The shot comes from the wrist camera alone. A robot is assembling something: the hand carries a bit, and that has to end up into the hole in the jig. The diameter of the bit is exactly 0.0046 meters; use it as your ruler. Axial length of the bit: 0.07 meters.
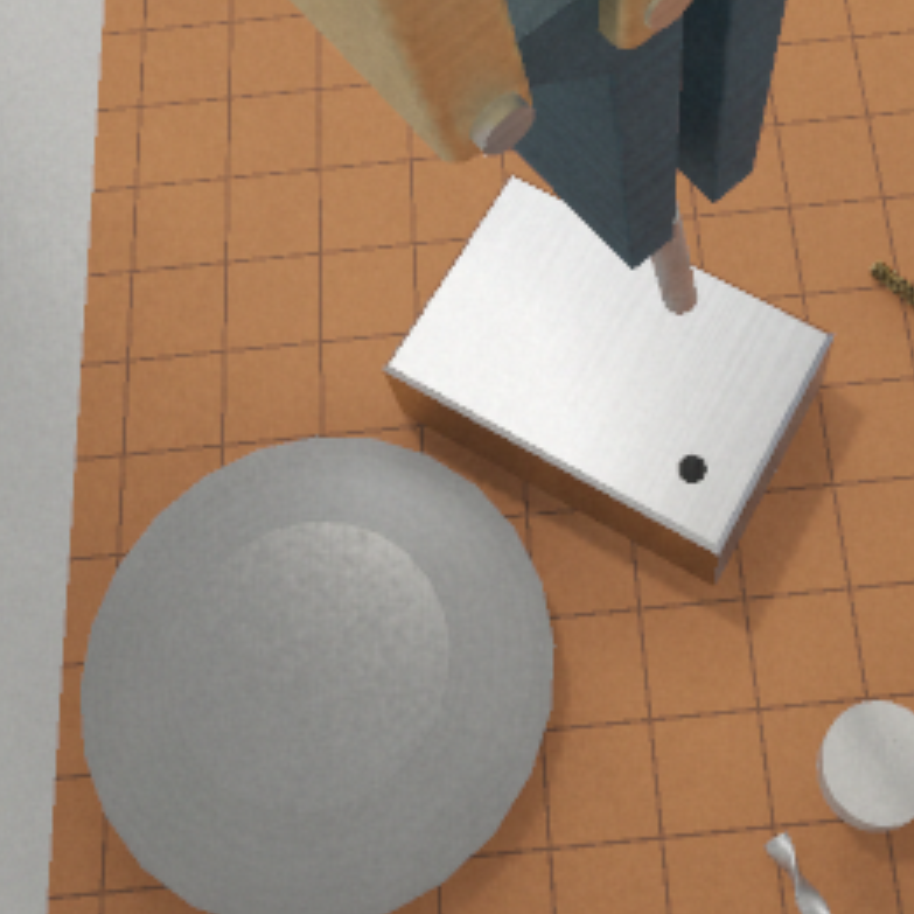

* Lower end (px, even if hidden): (680, 298)
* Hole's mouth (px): (692, 468)
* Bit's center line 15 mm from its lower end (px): (670, 259)
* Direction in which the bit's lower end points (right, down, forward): [0.12, 0.41, 0.91]
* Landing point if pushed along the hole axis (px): (678, 468)
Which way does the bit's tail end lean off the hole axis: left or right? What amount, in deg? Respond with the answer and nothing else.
5° left
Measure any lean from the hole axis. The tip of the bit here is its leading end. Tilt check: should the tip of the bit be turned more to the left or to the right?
left
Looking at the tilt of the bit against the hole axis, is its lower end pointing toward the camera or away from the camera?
Away
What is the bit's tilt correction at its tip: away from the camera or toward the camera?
The tip needs 4° toward the camera.
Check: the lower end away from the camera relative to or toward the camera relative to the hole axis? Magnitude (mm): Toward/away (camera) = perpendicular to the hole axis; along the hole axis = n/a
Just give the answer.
0.1 mm away
